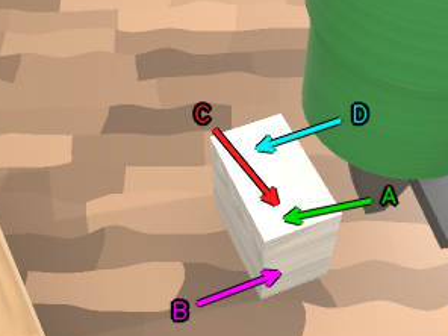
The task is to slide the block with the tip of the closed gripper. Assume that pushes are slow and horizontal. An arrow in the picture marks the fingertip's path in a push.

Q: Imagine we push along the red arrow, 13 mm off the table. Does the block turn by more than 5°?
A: Yes
